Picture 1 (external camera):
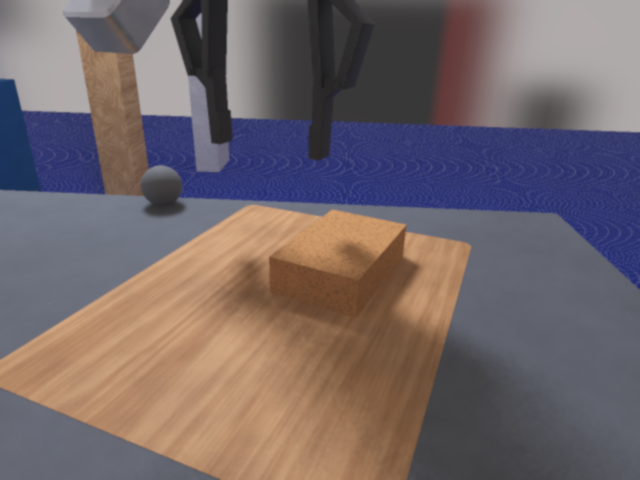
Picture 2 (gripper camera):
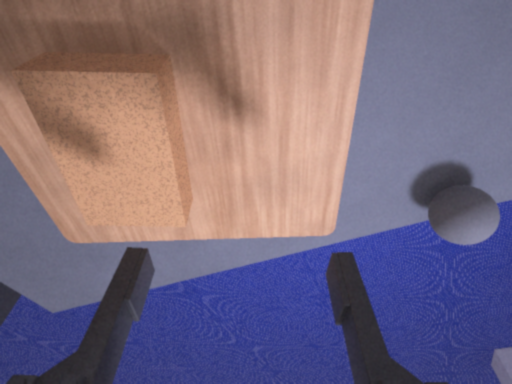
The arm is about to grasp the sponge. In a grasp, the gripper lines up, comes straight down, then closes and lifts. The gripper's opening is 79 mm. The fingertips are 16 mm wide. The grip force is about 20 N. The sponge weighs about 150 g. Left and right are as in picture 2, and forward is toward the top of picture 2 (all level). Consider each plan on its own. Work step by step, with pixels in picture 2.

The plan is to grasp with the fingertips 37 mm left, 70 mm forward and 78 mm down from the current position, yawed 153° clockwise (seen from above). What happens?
Open fingertips: [106, 78] and [238, 4]
Their height above the table: 5 mm
Way in: a finger hits the sponge at [99, 110].
Answer: A finger hits the sponge on the way in.

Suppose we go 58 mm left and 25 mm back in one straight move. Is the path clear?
Path of the gripper's tip: [240, 261] to [126, 290]
Height above the table: 83 mm to 83 mm
Nothing is in the way.
Answer: Yes.

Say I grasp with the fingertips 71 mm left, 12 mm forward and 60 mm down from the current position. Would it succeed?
Open fingertips: [51, 159] and [190, 163]
Their height above the table: 23 mm
Way in: clear.
The fingers overlap it by 5 mm from their tips.
Width at the pads: 64 mm
Once gripped, the pads press on it head-on.
Weight: about 150 g
Center of mass: [123, 150], 2 mm horizontally from the middle of where it's gripped
The pads can hold that.
Answer: Yes

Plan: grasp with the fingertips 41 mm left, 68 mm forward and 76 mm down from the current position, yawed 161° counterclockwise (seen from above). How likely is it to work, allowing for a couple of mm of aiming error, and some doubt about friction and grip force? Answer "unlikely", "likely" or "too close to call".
Open fingertips: [75, 19] and [236, 78]
Their height above the table: 7 mm
Way in: clear.
The fingers overlap it by 21 mm from their tips.
They meet a corner or a slope.
That's too steep for friction to hold.
Answer: unlikely
